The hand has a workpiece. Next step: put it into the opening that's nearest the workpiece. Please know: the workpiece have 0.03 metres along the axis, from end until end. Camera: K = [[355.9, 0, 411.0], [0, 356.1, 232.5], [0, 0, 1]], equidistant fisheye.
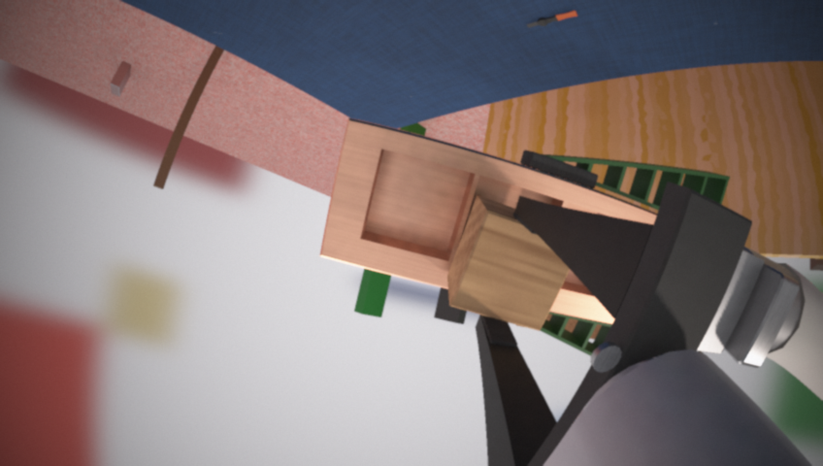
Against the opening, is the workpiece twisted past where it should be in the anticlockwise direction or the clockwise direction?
clockwise

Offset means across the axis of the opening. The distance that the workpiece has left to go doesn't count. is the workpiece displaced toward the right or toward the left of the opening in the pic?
toward the left

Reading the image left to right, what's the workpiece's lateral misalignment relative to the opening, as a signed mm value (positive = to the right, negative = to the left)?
-3 mm

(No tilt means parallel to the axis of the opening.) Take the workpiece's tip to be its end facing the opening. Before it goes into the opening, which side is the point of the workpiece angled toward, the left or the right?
It's angled toward the right.

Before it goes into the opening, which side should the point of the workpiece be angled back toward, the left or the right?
It should be angled back toward the left.

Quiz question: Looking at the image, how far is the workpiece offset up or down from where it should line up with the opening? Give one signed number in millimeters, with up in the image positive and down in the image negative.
-8 mm

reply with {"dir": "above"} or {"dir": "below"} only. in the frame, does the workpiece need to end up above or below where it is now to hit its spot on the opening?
{"dir": "above"}

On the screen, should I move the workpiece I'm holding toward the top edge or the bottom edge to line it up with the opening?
top

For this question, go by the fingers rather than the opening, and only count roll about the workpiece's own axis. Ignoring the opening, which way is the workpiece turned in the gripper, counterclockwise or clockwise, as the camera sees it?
It's turned clockwise in the gripper.

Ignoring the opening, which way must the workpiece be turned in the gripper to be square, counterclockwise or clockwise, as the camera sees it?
It must be turned counterclockwise in the gripper.
